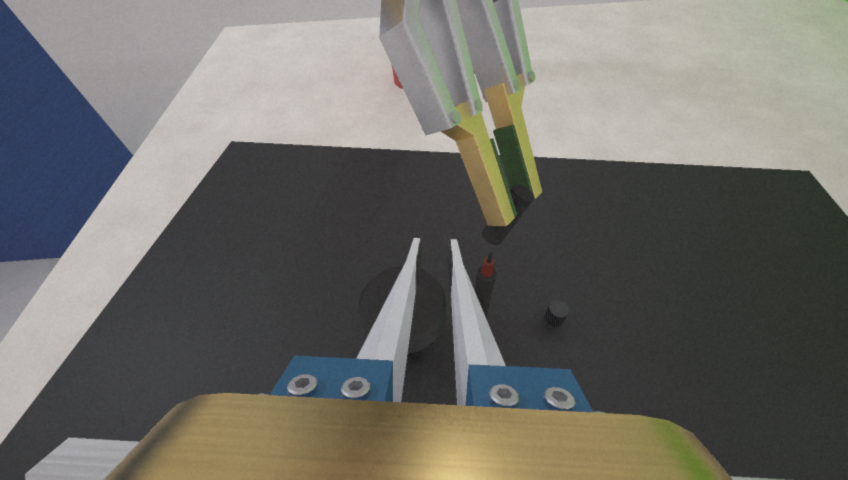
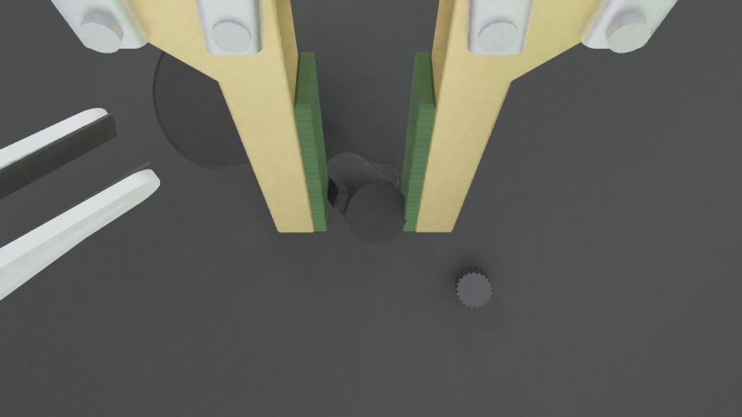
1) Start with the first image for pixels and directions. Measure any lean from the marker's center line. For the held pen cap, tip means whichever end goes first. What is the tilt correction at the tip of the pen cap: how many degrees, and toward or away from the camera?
13° away from the camera

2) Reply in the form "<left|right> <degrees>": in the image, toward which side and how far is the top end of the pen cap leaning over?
right 20

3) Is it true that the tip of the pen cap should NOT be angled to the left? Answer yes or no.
yes

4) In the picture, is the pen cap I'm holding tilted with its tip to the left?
Yes

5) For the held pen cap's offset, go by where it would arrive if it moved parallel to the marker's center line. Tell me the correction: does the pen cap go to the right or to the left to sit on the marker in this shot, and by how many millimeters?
To the right, 1.3 millimeters

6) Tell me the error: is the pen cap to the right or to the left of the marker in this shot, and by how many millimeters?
To the left, 1.3 millimeters
